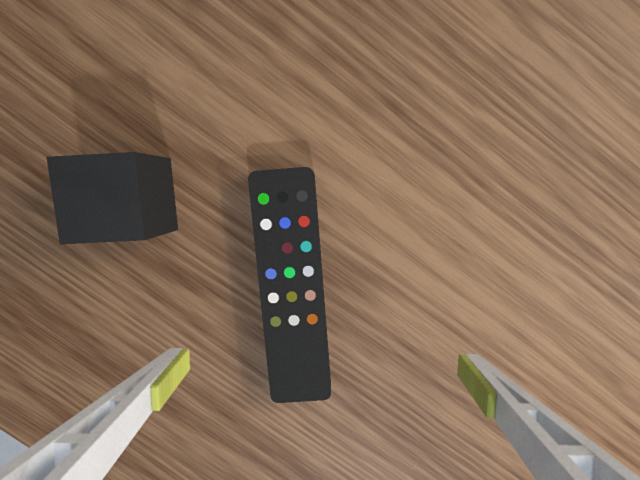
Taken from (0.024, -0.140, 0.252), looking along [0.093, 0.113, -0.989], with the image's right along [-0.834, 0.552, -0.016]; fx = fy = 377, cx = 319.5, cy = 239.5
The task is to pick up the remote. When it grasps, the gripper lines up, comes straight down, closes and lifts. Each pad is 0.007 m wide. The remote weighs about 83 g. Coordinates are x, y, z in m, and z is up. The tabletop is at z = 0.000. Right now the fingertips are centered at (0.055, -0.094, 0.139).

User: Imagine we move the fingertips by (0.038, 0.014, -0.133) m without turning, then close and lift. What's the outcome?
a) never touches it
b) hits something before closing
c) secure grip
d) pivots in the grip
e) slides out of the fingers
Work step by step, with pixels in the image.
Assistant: Open fingertips: (226, 314) and (351, 316)
Their height above the table: 0.006 m
Way in: clear.
The fingers overlap it by 0.011 m from their tips.
Width at the pads: 0.041 m
Once gripped, the pads press on it head-on.
Weight: about 83 g
Center of mass: (292, 287), 0.020 m horizontally from the middle of where it's gripped
The pads can hold that.
Answer: c
